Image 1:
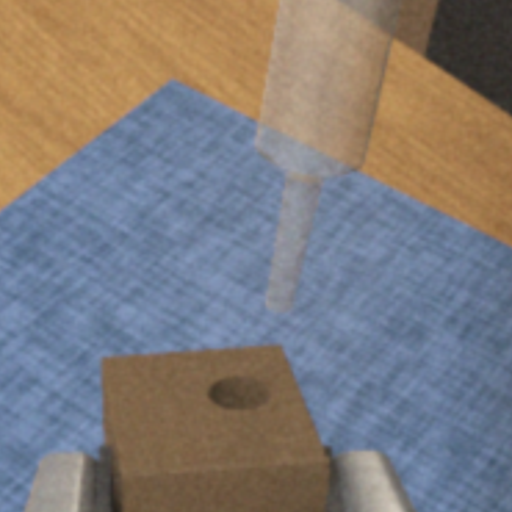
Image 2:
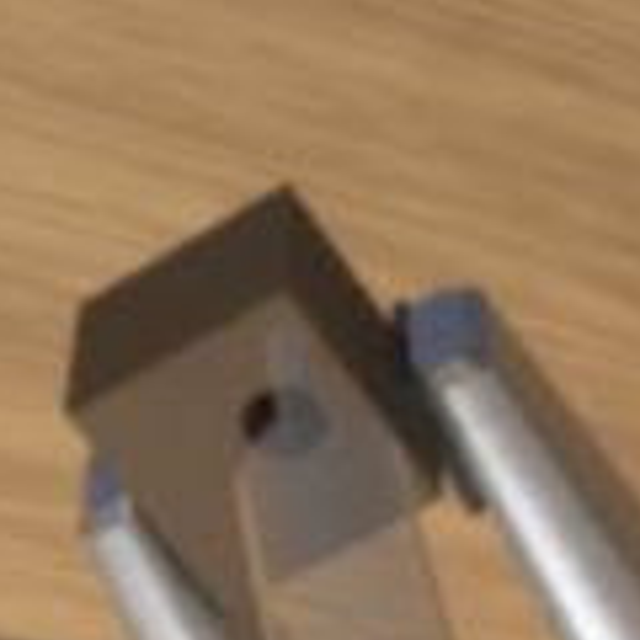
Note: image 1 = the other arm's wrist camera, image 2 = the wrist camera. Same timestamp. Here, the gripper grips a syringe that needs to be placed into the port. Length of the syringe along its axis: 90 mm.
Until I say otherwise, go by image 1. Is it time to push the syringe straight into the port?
Not yet. Tilt the syringe's back end 7.3° left and 2.1° farther from the camera, pivoting on its tip. Shift the syringe 4.3 mm left and 10.5 mm closer to the camera. Then guide it straight in.
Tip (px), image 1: [279, 305]
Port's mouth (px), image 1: [239, 393]
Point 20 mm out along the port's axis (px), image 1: [244, 238]
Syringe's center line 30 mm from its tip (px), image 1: [326, 70]
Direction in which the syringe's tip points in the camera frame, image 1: [-0.09, 0.82, 0.56]
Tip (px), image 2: [286, 342]
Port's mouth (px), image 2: [283, 423]
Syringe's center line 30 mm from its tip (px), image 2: [339, 555]
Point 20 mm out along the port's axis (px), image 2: [281, 561]
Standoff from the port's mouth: 6.0 mm
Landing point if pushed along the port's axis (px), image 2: [286, 305]
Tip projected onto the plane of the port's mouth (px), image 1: [277, 348]
